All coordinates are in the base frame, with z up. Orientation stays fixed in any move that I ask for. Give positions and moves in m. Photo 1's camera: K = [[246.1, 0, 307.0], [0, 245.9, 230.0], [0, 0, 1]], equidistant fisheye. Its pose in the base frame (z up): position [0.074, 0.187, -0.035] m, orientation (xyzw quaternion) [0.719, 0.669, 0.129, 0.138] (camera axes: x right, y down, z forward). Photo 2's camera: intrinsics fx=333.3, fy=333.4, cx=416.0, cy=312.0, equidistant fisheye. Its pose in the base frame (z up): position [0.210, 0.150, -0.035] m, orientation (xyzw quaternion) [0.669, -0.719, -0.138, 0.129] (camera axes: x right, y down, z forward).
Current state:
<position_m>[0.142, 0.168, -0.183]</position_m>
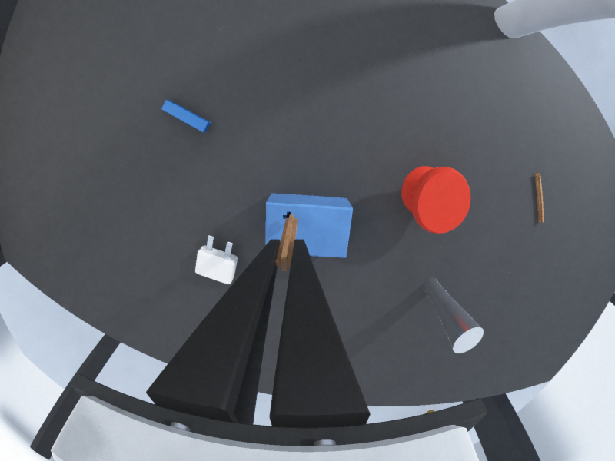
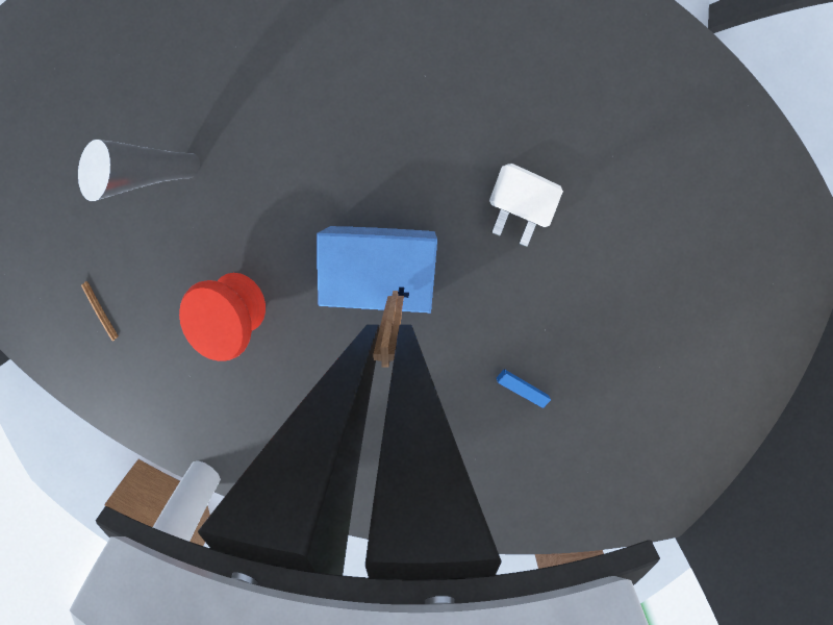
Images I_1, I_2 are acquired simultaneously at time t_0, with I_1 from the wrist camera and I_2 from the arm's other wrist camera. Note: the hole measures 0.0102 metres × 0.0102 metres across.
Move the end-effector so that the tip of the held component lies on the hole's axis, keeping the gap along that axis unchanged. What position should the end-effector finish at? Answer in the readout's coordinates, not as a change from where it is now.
[0.142, 0.165, -0.183]
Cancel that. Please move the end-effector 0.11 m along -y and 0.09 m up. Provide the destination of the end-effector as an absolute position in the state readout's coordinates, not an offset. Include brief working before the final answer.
Now at [0.142, 0.168, -0.183]
Move by [0.000, -0.110, 0.090]
x: 0.142 + 0.000 = 0.142
y: 0.168 - 0.110 = 0.058
z: -0.183 + 0.090 = -0.093
Final answer: [0.142, 0.058, -0.093]
